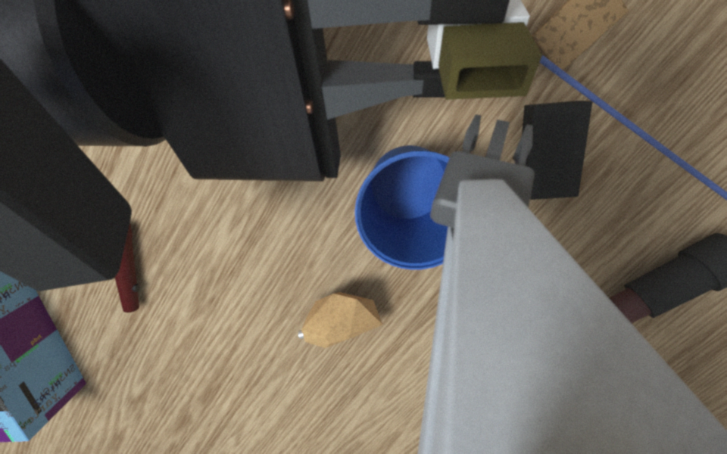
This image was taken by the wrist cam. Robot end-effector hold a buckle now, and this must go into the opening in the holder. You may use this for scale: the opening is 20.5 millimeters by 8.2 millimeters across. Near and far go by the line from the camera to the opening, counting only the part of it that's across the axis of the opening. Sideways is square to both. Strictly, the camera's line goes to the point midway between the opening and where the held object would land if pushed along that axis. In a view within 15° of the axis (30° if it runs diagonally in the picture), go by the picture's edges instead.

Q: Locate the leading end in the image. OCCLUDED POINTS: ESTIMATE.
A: (500, 129)
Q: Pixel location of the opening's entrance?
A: (491, 78)
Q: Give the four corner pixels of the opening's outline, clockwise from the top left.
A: (459, 67), (529, 64), (520, 89), (455, 92)
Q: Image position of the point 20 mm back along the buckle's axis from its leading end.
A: (488, 171)
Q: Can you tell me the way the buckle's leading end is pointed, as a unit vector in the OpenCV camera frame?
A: [0.38, -0.77, 0.51]
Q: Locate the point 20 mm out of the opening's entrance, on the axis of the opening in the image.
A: (506, 121)
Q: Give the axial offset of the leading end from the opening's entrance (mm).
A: 8 mm
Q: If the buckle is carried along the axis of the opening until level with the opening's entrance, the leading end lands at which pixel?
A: (495, 113)
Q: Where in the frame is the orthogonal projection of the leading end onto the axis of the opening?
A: (496, 94)
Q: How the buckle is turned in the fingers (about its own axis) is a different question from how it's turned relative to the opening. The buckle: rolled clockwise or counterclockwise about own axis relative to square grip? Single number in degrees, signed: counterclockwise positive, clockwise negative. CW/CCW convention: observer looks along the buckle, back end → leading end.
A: 0
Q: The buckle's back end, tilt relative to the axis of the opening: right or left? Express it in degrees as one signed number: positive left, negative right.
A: 19
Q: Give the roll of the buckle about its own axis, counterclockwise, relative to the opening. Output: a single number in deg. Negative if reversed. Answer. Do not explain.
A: 0
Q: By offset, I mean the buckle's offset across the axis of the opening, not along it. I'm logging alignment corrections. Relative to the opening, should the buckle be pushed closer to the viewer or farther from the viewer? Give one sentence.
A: It should be pushed closer to the viewer.
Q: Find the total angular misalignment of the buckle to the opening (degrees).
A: 22 degrees
